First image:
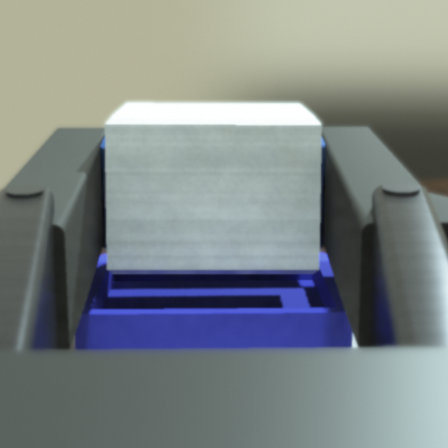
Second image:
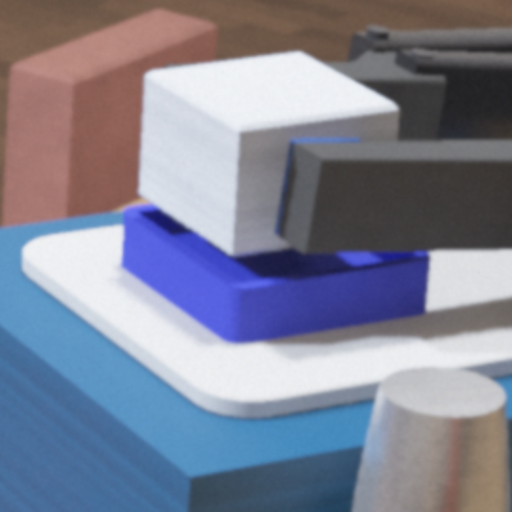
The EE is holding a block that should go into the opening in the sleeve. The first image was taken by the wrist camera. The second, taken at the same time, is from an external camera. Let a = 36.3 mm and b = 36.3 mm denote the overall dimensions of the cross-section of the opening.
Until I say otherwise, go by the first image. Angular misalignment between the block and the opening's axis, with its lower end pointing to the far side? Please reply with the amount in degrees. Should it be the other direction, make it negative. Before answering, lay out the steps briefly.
If it were straight, the block would be seen about 78° from end-on
It's seen about 78° from end-on
Its back end leans 78 - 78 = 0°
Final answer: 0
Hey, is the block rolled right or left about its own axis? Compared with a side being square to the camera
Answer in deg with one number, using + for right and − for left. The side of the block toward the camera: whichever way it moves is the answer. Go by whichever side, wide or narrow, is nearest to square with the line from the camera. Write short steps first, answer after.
Across its lower end, its midline runs from [121, 253] to [304, 253]
Square to the camera, that would run from [121, 253] to [304, 253]
So it's rolled about 0°
Final answer: 0
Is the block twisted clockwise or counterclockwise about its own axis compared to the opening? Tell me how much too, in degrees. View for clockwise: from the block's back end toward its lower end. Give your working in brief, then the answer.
Across its lower end, its midline runs from [121, 253] to [304, 253]
Matched to the opening, that would run from [121, 253] to [304, 253]
So it's rolled about 0°
Final answer: 0°
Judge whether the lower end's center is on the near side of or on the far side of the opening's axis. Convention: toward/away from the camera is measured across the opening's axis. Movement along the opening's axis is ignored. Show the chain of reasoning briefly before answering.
The first image: lower end at [213, 253], opening at [213, 279]
The second image: lower end at [263, 215], opening at [275, 233]
Let g be the gap along the axis, d the offset away from the first image's camera, and s the offset to the right in the first image
s ≈ -0.1 mm
In the first image it looks 4.3 mm out along the axis: 0.97 g + 0.24 d = 4.3
In the second image it looks -2.4 mm across the axis (right is positive): -0.84 d - 0.54 s = -2.4
Solving: g = 3.7 mm, d = 2.9 mm
Final answer: Far side
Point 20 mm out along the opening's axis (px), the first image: [213, 158]
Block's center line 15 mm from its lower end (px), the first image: [213, 163]
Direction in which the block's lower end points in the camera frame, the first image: [0.00, 0.99, 0.16]
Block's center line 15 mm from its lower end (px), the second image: [268, 134]
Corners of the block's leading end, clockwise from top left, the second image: [145, 198], [291, 177], [383, 232], [233, 256]
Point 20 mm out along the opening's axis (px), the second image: [283, 126]
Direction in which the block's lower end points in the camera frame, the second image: [-0.05, 0.96, 0.28]
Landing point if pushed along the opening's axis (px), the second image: [262, 235]
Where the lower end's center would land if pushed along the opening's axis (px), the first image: [213, 275]
